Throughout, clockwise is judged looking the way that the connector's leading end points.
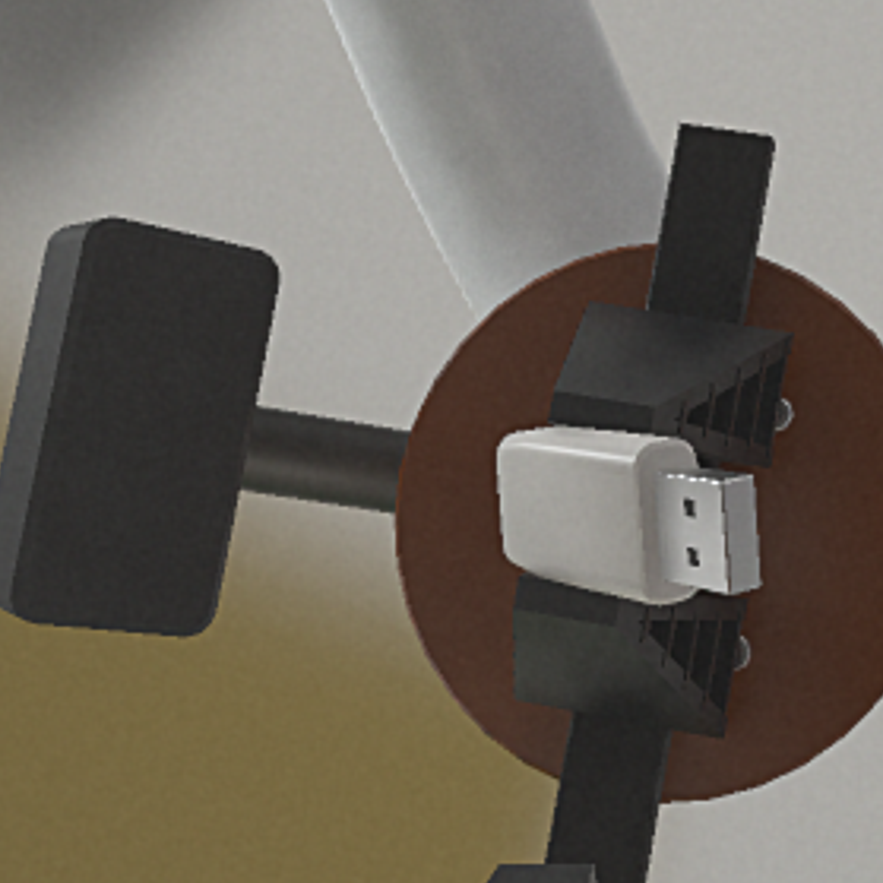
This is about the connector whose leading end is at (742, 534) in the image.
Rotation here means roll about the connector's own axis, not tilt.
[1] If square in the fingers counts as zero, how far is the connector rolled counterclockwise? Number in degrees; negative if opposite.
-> -18

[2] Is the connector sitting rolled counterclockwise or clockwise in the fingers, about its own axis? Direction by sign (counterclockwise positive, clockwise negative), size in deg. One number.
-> -18
